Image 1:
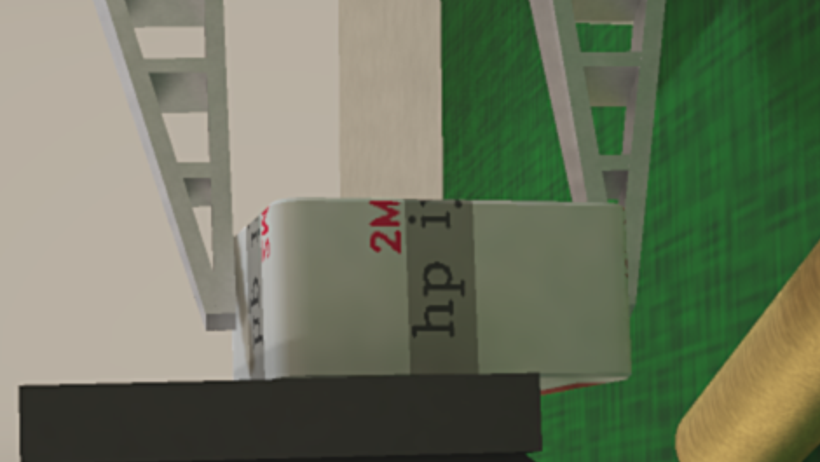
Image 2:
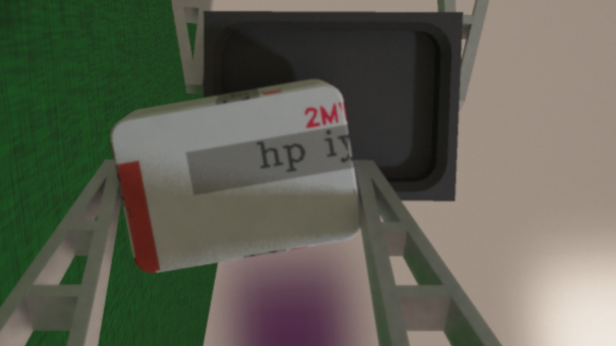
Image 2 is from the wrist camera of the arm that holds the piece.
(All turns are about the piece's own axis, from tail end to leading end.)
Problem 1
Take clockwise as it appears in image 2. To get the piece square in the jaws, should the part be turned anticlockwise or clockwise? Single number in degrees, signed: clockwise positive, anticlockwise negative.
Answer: 10
